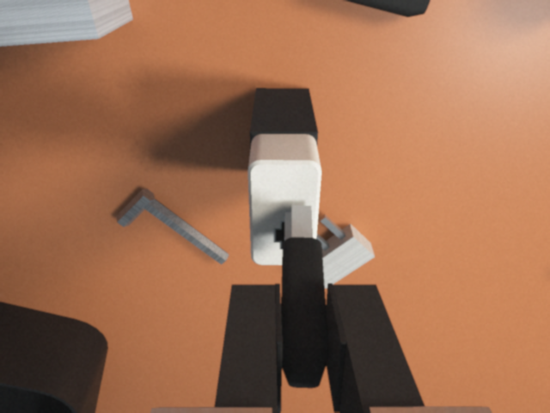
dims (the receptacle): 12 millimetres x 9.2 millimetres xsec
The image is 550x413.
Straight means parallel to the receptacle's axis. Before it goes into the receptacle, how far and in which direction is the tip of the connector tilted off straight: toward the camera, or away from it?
11° toward the camera

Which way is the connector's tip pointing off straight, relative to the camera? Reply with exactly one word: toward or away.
toward

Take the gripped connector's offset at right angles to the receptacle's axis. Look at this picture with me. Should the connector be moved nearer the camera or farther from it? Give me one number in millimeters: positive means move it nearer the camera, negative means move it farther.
-9 mm

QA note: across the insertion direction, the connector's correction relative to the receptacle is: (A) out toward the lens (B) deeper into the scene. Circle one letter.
B

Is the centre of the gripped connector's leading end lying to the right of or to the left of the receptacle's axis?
right

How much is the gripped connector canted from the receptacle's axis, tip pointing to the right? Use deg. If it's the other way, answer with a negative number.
2

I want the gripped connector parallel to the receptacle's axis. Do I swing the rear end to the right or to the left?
right
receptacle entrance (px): (291, 235)
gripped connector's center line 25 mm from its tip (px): (302, 276)
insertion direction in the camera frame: [0.01, -0.56, 0.83]
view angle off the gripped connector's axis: 46 degrees
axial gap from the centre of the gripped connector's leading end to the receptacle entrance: 1 mm
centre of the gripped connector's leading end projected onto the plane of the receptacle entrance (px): (300, 214)
